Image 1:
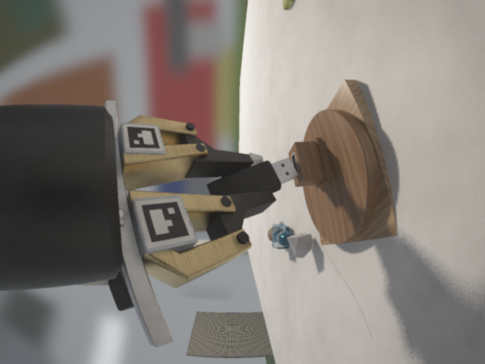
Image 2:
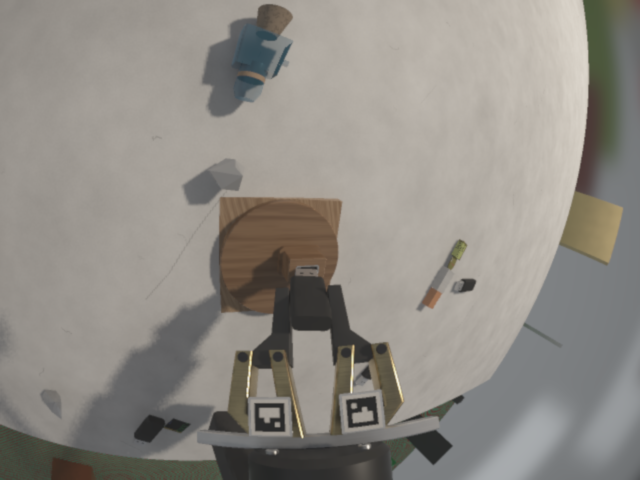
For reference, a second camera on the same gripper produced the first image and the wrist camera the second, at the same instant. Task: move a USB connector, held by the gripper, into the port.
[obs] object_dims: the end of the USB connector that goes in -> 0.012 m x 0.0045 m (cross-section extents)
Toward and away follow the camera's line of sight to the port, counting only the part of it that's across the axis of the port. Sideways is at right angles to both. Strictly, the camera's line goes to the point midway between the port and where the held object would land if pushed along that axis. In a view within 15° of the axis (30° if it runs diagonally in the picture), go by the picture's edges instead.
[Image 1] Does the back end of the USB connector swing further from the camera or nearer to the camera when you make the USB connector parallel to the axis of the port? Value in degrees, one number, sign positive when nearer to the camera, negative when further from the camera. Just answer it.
-7
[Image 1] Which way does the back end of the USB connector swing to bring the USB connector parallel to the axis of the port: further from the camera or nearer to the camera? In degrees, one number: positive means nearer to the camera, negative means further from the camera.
-7
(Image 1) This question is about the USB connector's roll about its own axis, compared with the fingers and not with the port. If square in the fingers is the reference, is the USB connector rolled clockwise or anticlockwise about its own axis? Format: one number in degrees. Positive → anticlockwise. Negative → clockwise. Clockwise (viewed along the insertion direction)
-8
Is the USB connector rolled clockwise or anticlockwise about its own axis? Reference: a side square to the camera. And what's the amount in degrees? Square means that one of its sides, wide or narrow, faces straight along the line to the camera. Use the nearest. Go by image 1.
16° anticlockwise
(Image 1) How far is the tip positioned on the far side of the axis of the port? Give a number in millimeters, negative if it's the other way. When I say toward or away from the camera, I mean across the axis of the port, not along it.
-0.6
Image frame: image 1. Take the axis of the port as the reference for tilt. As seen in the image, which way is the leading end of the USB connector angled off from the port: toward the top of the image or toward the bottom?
top
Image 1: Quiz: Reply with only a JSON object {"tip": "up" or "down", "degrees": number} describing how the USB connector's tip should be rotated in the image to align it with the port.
{"tip": "down", "degrees": 15}
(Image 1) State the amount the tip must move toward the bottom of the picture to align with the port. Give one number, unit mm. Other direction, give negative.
-1.3
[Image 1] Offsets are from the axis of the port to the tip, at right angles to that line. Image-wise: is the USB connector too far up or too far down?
Too far down
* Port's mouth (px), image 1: (295, 164)
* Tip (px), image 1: (292, 167)
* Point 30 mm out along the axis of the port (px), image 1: (242, 169)
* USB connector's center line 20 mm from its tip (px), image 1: (261, 180)
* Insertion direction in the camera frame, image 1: [0.99, -0.09, 0.07]
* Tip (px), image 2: (305, 272)
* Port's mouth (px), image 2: (307, 270)
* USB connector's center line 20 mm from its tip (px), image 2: (307, 290)
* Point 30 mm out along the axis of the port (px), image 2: (328, 297)
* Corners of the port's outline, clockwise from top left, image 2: (297, 267), (317, 266), (316, 274), (296, 275)
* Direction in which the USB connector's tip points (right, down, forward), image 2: [-0.08, -0.32, 0.94]
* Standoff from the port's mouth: 1.8 mm
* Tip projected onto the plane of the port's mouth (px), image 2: (304, 271)
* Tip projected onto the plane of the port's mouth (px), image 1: (295, 167)
